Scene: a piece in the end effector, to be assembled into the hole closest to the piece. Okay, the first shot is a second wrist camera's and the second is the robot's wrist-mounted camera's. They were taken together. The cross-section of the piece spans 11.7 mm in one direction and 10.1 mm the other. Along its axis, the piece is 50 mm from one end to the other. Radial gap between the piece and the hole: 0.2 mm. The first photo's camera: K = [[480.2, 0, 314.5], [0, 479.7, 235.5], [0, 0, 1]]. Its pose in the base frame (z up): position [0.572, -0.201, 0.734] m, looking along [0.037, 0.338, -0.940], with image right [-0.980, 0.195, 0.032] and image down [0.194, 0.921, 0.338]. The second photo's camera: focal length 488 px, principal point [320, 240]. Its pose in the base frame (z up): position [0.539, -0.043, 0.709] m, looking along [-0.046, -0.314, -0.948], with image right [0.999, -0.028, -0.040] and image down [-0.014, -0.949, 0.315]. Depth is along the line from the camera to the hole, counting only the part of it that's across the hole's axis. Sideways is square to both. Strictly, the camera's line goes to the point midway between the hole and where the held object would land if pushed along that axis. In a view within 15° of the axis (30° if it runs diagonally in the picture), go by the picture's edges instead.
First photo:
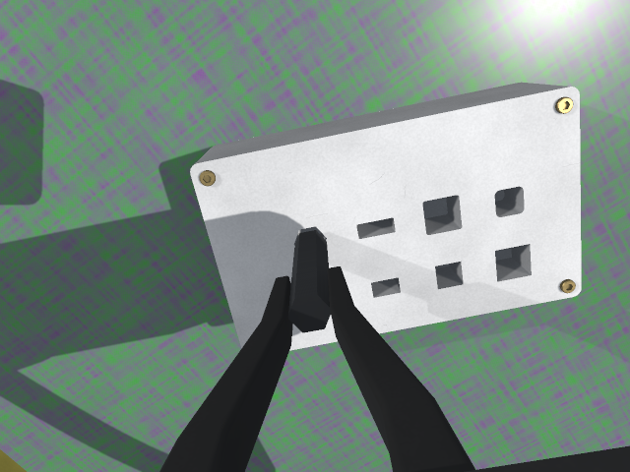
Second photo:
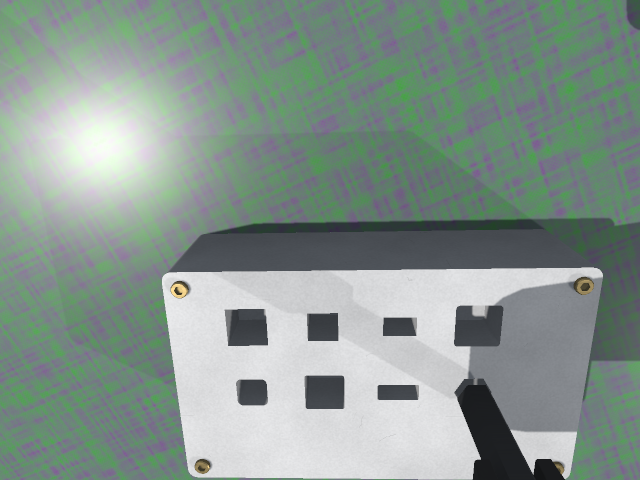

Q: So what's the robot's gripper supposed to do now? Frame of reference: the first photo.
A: It's lined up and straight, so slide it straight in.
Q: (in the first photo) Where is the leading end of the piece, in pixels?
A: [310, 244]
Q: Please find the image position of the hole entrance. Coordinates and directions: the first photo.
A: [310, 241]
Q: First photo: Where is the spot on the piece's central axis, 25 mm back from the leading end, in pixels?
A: [310, 273]
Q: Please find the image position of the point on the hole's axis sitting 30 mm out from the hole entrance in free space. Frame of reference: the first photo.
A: [312, 276]
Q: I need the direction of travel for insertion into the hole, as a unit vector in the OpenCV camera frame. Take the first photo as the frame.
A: [-0.03, -0.34, 0.94]
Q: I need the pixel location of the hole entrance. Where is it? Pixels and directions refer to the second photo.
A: [472, 392]
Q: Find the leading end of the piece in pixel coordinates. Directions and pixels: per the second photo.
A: [475, 398]
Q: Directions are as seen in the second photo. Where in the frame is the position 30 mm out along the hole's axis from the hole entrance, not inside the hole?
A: [501, 461]
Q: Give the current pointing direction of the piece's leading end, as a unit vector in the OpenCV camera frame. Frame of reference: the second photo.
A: [0.01, -0.32, 0.95]
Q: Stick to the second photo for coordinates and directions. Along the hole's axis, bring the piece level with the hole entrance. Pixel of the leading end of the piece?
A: [472, 392]
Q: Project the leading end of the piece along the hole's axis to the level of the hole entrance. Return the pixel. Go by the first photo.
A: [310, 241]
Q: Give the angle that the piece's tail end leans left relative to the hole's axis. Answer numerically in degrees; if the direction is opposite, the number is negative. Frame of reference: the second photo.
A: -1
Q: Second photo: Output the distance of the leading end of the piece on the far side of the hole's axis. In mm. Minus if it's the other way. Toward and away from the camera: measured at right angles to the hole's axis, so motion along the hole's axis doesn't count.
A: 0.0
